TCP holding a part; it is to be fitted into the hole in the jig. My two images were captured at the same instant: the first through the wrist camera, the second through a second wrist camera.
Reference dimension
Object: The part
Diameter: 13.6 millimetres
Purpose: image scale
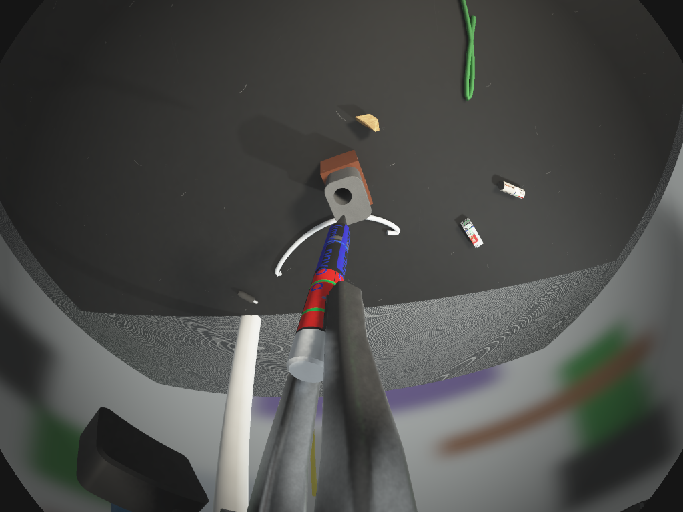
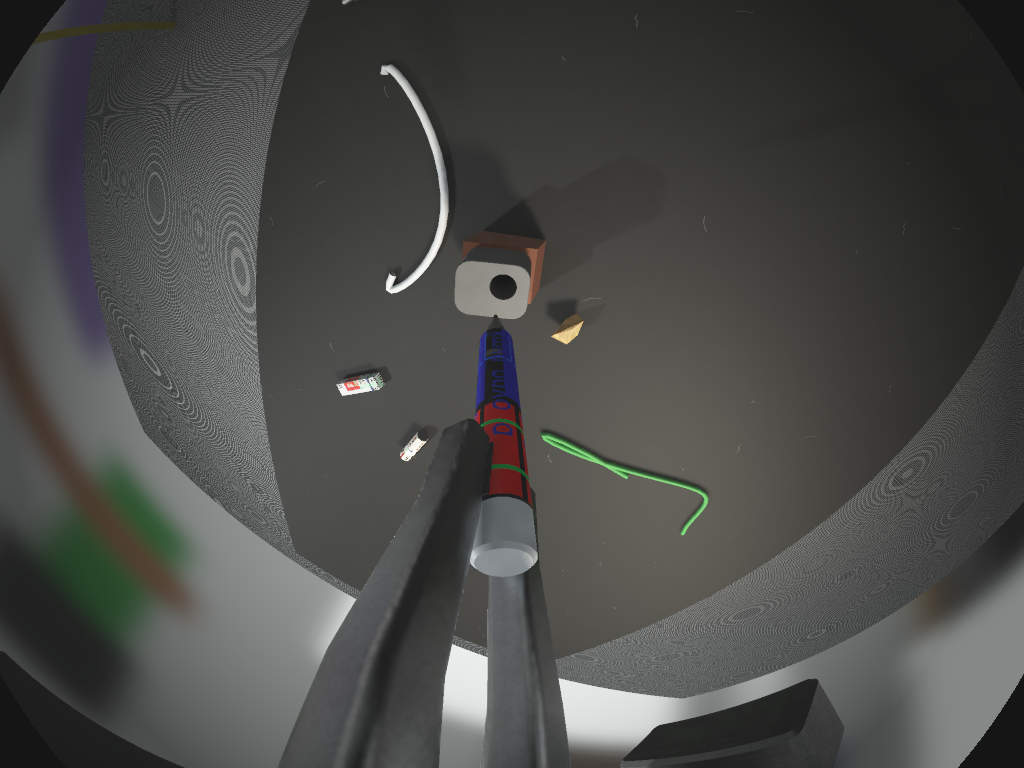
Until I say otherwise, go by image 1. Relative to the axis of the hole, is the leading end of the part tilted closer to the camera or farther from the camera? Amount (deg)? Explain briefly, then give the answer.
If it were straight, the part would be seen about 25° from end-on
It's seen about 21° from end-on
Its tail end leans 25 - 21 = 4° closer to the camera, so its leading end points farther from the camera
=> farther, 4 degrees
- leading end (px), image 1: (343, 215)
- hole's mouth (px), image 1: (342, 196)
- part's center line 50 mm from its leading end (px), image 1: (336, 246)
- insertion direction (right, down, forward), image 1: [0.00, -0.57, 0.82]
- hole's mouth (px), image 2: (503, 287)
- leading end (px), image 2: (495, 315)
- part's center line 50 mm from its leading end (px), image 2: (496, 364)
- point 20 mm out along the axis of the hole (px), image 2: (499, 299)
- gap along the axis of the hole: 41.1 mm
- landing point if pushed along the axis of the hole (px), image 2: (502, 287)
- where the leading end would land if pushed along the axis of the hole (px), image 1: (343, 196)
